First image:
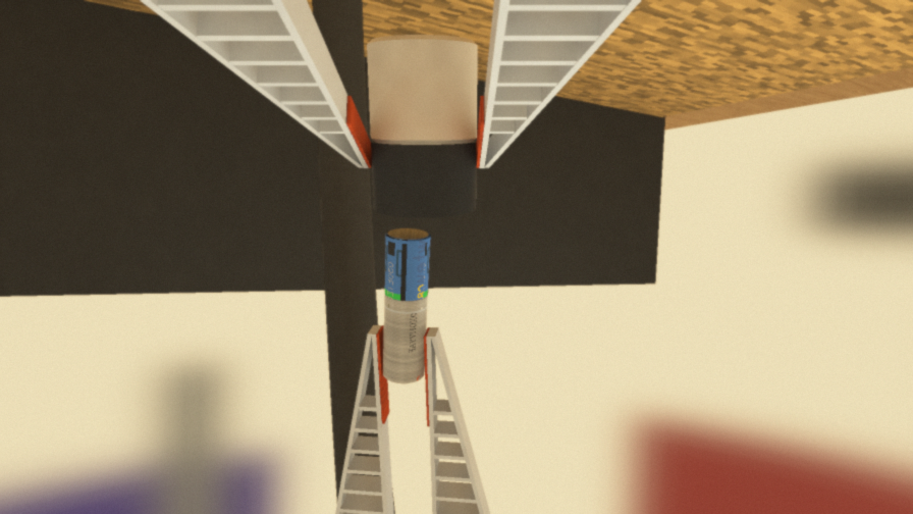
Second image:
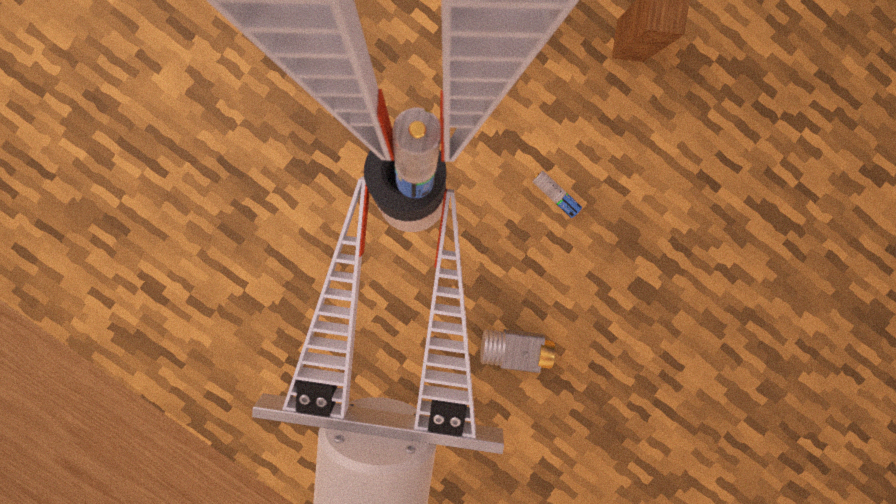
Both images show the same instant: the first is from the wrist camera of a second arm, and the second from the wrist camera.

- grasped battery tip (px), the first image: [408, 233]
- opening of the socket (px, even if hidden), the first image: [425, 207]
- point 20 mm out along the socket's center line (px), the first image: [426, 267]
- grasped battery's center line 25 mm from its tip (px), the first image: [405, 306]
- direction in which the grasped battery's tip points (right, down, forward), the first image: [0.06, -0.95, -0.30]
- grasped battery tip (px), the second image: [415, 180]
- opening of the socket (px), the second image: [405, 171]
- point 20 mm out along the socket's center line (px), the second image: [401, 155]
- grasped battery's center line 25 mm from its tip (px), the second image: [416, 158]
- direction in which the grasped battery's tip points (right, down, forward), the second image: [-0.08, 0.16, 0.98]
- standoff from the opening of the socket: 7.3 mm
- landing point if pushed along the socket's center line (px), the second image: [416, 185]
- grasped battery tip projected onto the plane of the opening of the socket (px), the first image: [407, 210]
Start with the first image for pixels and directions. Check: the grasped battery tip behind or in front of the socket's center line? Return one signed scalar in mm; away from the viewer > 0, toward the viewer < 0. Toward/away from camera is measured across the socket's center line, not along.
-4.6
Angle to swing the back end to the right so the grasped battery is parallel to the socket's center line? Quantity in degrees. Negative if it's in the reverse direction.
3
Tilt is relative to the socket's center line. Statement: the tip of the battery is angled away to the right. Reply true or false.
true
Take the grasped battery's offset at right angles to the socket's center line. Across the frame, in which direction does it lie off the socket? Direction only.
left
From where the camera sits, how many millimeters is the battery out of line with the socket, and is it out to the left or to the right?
5.5 mm, to the left
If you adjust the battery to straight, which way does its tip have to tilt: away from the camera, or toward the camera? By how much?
Away from the camera, 2 degrees
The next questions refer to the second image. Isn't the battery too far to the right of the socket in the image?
Yes
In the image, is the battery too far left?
No
